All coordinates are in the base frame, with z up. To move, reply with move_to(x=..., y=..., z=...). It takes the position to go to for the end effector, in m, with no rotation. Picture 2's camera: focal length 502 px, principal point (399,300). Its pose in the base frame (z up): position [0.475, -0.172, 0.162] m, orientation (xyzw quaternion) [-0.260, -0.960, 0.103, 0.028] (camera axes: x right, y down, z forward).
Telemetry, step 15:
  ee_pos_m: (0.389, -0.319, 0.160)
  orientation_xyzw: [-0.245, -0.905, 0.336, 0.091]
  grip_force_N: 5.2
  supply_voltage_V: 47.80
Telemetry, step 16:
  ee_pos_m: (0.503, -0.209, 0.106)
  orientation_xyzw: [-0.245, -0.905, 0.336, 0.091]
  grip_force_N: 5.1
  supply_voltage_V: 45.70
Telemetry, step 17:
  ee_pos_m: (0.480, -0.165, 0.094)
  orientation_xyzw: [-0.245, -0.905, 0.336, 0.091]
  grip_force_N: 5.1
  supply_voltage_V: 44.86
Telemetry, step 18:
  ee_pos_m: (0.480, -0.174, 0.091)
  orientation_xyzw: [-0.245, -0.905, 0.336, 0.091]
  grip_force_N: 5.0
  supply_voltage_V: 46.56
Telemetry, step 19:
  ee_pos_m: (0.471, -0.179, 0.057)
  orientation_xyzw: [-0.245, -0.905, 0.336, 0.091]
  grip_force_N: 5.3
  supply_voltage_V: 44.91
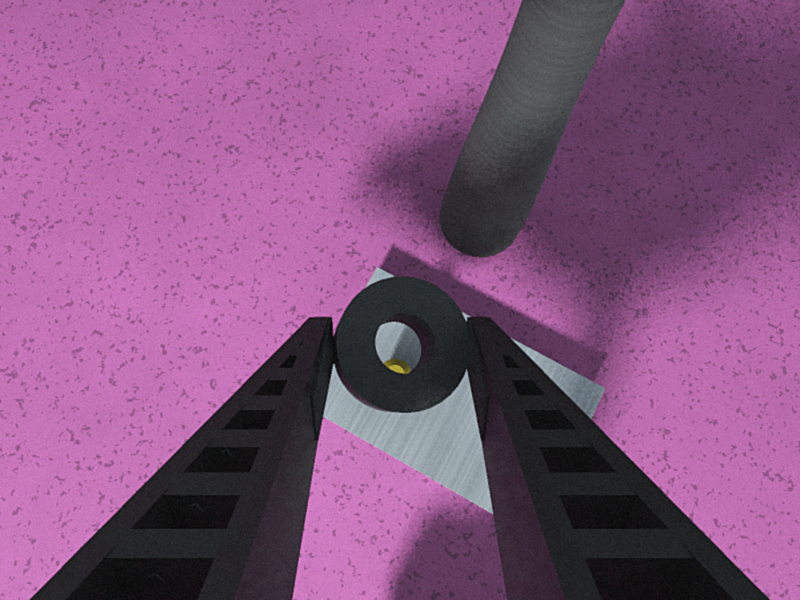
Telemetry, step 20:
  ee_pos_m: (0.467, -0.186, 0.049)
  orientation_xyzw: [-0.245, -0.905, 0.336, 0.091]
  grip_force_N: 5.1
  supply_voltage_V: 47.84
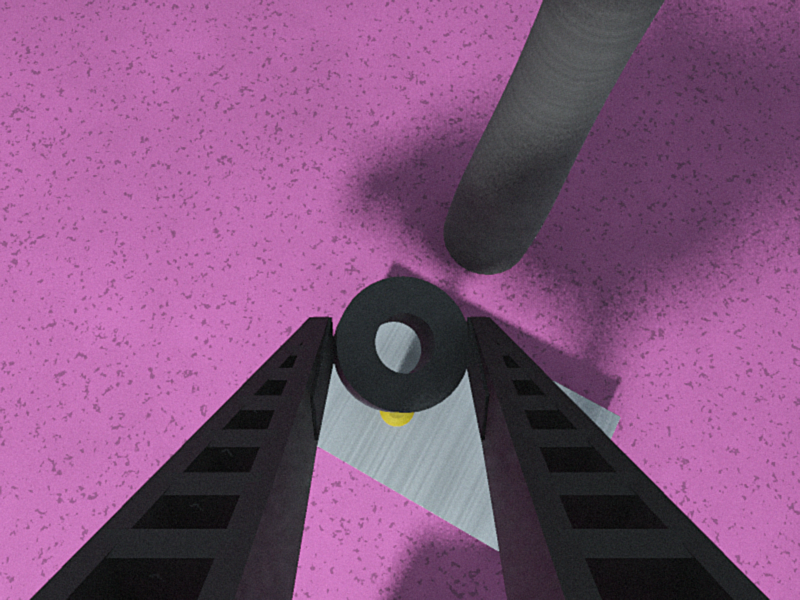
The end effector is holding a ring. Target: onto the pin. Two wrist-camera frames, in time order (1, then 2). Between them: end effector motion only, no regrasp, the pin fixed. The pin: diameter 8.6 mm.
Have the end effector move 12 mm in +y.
move_to(x=0.467, y=-0.174, z=0.049)

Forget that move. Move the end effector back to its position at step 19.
move_to(x=0.471, y=-0.179, z=0.057)
